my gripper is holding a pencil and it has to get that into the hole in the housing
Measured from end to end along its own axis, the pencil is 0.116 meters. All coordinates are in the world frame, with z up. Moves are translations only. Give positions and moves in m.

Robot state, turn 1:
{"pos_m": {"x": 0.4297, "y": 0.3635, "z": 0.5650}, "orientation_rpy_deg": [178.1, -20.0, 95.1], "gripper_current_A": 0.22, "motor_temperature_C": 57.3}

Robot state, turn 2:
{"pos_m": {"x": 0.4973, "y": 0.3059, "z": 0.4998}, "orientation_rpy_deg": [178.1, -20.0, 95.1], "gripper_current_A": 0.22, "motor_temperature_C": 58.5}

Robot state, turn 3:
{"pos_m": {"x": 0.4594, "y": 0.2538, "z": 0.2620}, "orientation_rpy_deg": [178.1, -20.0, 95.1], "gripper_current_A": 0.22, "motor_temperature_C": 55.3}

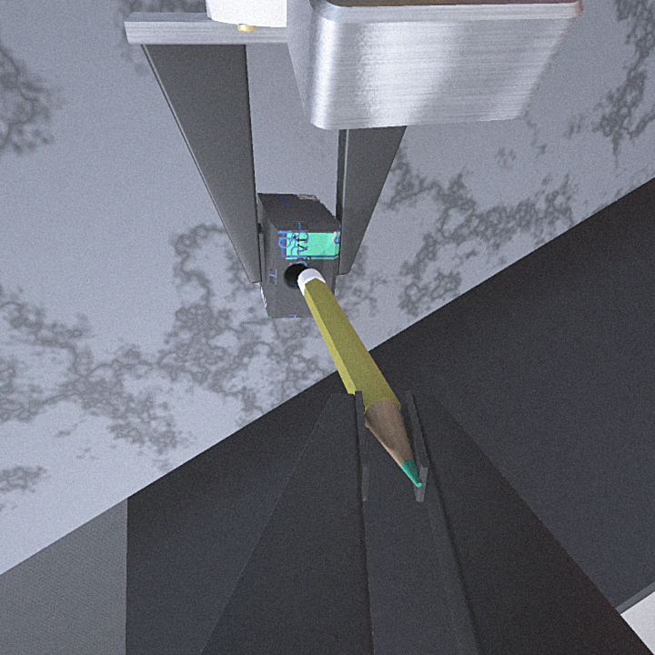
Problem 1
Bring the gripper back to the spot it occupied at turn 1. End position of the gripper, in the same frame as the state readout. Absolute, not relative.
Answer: {"x": 0.4297, "y": 0.3635, "z": 0.5650}
